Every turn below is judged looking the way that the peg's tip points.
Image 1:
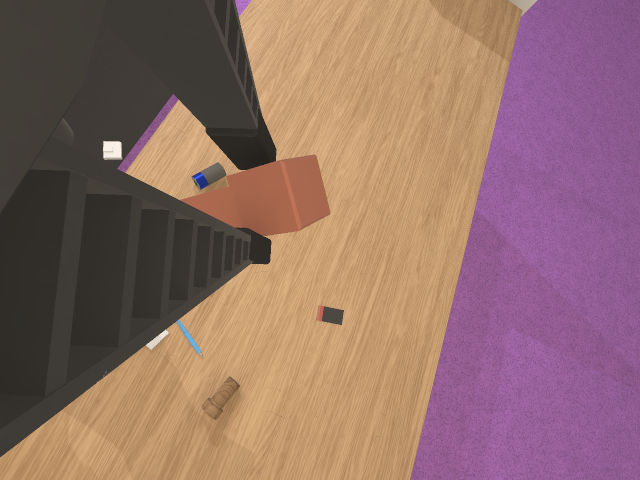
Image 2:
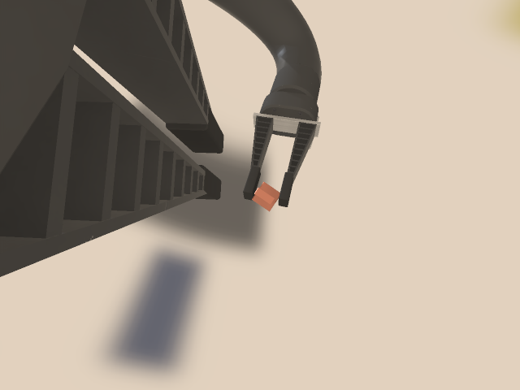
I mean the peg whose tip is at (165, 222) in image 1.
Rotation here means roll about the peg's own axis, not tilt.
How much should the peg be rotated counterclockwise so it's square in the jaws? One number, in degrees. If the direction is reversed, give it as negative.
-23
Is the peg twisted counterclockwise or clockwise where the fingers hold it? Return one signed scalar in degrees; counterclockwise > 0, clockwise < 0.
23
